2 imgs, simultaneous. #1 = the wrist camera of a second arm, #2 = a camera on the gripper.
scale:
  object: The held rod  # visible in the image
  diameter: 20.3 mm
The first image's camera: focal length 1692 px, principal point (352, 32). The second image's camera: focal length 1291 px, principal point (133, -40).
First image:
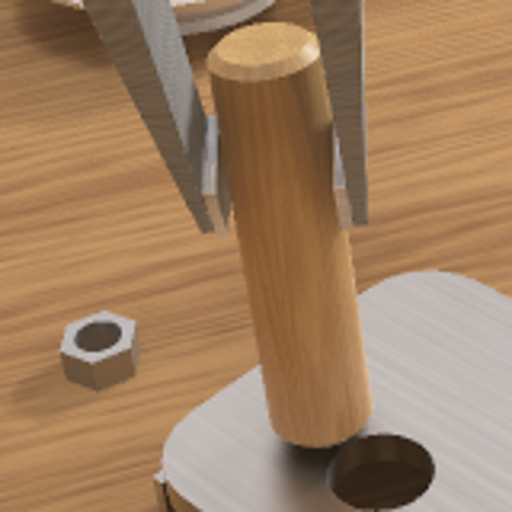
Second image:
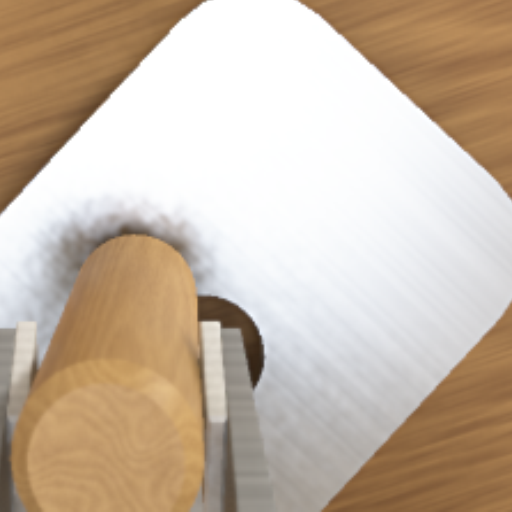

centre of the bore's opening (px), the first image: (381, 471)
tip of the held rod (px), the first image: (322, 419)
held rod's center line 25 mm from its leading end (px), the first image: (305, 315)
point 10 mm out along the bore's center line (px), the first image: (376, 431)
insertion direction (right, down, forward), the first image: [0.09, 0.87, 0.48]
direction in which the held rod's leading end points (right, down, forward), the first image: [0.12, 0.89, 0.44]
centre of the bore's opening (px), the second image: (204, 355)
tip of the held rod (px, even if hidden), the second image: (135, 293)
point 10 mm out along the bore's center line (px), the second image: (207, 374)
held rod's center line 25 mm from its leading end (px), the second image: (129, 329)
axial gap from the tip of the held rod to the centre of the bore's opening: 0.003 m
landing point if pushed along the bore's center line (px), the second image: (136, 288)
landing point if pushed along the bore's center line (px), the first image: (323, 432)
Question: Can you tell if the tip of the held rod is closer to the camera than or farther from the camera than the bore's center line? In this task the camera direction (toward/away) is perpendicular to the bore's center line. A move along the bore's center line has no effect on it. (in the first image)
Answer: farther
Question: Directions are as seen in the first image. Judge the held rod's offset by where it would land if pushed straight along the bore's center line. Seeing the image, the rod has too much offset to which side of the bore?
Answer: The left
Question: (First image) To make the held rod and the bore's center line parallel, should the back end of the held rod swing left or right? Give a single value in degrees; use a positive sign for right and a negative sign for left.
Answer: 2
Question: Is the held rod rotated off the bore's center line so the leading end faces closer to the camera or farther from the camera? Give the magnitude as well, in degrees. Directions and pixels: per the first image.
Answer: 3° closer
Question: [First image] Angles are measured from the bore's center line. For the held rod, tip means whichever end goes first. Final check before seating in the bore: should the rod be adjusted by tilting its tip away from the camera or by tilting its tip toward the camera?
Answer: It should be adjusted by tilting its tip 3° away from the camera.
